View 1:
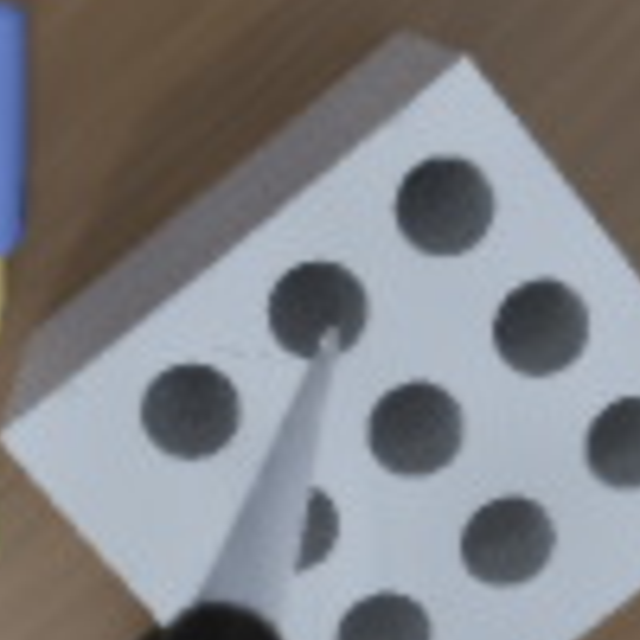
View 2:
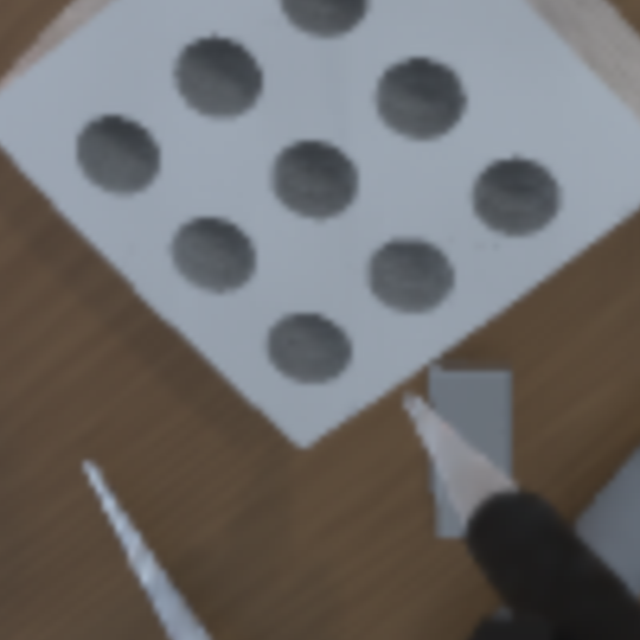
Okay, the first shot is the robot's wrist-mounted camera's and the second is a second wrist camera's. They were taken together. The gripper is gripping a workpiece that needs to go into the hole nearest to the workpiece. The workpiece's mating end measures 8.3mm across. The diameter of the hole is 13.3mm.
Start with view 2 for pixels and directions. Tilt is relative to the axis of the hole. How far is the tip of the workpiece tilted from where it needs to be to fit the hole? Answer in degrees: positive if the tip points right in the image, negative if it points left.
-12°

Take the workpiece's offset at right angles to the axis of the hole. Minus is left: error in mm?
1.8 mm

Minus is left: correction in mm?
-1.8 mm

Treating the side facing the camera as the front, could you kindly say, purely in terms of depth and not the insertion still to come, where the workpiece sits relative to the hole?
Behind it

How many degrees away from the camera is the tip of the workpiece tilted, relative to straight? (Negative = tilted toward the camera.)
17°

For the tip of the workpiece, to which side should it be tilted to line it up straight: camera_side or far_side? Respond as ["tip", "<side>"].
["tip", "camera_side"]
